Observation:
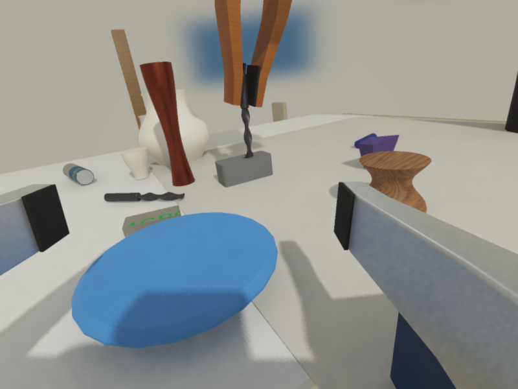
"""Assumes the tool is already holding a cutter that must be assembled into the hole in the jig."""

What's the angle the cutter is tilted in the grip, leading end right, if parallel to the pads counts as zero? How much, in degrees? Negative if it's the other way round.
9
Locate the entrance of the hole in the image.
(247,156)
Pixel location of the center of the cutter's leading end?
(249,156)
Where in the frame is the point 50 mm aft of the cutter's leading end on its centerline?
(244,107)
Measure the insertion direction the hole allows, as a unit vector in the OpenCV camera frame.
[0.11, 0.91, 0.39]
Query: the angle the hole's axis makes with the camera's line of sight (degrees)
76°
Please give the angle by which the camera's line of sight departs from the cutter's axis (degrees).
79°
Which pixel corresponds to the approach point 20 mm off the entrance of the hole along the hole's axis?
(244,138)
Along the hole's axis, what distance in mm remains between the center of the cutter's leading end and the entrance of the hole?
1.2 mm
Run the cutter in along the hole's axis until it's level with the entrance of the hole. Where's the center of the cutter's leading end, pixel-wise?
(249,157)
